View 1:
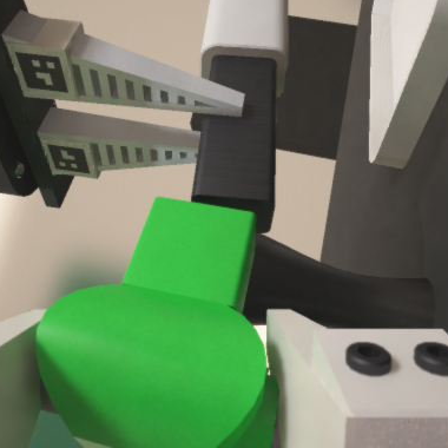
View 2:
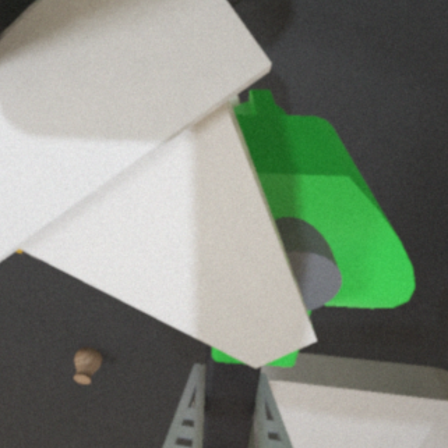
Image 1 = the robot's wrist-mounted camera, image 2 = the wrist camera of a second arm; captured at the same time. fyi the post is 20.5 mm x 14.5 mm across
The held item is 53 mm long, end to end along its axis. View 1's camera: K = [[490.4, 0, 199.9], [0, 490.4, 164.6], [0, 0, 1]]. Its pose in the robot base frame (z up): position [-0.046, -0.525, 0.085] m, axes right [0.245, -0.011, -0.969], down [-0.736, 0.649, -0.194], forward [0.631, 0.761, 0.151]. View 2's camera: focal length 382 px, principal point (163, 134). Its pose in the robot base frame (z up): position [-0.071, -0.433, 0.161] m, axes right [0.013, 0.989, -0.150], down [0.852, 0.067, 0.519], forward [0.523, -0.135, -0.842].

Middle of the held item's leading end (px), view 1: (206, 226)
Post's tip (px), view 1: (231, 214)
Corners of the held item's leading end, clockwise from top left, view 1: (154, 194), (256, 212), (254, 255), (163, 238)
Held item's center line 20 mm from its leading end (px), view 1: (185, 298)
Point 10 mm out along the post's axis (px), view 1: (228, 249)
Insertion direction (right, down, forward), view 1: [0.11, -0.76, 0.65]
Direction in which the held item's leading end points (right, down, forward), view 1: [0.25, -0.73, 0.63]
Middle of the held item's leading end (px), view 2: (248, 315)
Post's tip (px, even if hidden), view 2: (237, 302)
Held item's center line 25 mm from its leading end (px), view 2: (259, 247)
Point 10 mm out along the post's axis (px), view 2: (240, 274)
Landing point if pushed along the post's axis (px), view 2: (247, 321)
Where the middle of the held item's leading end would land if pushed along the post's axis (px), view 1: (207, 217)
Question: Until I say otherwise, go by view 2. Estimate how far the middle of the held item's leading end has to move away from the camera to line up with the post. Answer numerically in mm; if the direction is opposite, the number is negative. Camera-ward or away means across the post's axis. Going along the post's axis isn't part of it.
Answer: 5.7
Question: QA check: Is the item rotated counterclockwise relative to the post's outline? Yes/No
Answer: Yes
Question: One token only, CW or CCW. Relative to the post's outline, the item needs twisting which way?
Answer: CW
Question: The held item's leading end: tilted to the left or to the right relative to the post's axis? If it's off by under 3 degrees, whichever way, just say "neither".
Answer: neither
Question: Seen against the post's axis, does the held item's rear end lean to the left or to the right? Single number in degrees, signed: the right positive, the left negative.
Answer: 0.9
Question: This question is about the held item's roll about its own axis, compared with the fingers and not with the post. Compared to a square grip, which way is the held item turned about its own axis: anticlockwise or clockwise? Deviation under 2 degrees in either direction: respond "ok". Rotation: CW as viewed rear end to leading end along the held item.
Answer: Anticlockwise
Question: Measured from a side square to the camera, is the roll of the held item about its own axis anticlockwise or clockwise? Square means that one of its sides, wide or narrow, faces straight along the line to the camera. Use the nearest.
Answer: Anticlockwise
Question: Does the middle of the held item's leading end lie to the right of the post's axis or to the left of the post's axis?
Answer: Right
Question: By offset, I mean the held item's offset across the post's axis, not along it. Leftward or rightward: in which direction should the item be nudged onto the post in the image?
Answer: Leftward
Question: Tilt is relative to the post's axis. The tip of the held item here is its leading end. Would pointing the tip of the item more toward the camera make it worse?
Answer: No
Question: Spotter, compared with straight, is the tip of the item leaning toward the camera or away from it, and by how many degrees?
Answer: Away from the camera, 8.0°
